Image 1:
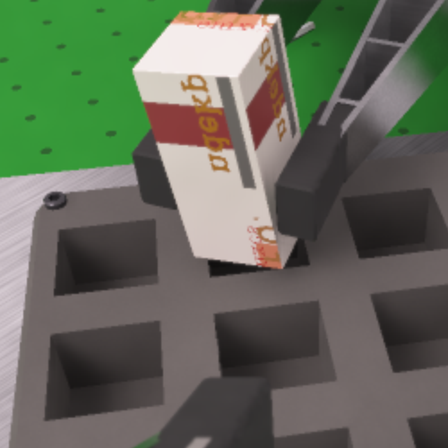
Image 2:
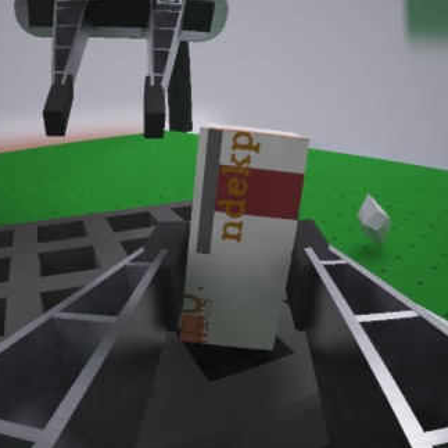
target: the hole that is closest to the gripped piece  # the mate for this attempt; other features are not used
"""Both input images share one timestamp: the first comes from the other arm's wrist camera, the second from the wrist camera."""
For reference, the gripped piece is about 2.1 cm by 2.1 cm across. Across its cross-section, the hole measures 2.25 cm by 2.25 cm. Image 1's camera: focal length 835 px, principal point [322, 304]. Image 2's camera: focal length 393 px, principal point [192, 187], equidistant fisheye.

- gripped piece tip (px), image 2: [227, 322]
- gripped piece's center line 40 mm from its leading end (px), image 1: [215, 75]
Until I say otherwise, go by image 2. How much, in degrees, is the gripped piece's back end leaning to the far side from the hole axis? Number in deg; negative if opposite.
3
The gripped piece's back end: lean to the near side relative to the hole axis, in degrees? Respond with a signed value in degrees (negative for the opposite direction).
-3
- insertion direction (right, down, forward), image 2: [0.03, 0.97, 0.25]
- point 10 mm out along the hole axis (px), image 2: [232, 308]
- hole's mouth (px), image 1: [254, 238]
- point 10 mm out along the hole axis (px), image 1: [251, 204]
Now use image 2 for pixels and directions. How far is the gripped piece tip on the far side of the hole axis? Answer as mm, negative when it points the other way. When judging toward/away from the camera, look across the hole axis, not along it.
2.2
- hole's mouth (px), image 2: [232, 341]
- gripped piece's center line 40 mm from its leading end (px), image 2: [248, 162]
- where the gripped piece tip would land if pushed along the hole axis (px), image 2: [227, 336]
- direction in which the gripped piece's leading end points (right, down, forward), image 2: [-0.09, 0.97, 0.20]
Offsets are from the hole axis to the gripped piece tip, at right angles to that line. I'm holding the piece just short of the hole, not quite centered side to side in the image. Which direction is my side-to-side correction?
Rightward.
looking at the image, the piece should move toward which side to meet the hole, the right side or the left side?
the right side
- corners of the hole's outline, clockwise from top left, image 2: [174, 329], [249, 310], [295, 352], [209, 382]
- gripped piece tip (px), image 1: [255, 231]
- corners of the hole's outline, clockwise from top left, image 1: [202, 213], [295, 202], [310, 265], [209, 277]
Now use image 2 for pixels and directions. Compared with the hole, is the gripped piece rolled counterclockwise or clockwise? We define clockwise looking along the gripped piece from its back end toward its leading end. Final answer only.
clockwise
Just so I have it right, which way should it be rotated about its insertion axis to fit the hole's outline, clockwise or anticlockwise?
Anticlockwise
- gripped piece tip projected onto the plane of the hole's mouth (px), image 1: [256, 245]
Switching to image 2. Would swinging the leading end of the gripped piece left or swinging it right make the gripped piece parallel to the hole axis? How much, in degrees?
right, 6 deg
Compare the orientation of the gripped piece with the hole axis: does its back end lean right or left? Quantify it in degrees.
right, 6 deg
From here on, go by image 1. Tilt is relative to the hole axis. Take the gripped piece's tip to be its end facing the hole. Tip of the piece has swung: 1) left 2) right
2
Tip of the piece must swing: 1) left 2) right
1
